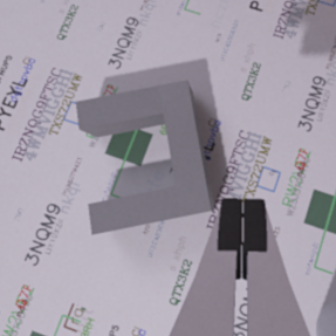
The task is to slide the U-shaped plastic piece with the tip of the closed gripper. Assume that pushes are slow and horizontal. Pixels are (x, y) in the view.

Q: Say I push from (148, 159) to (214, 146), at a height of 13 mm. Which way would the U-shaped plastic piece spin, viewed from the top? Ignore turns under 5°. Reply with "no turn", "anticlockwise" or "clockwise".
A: no turn
